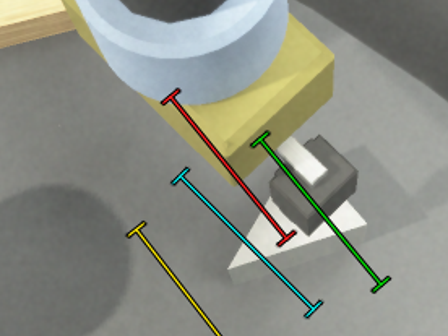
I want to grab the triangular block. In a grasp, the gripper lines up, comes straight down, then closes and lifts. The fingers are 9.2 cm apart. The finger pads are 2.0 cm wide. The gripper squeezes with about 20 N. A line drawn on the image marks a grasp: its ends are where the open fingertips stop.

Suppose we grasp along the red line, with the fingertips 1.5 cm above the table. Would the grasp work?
No
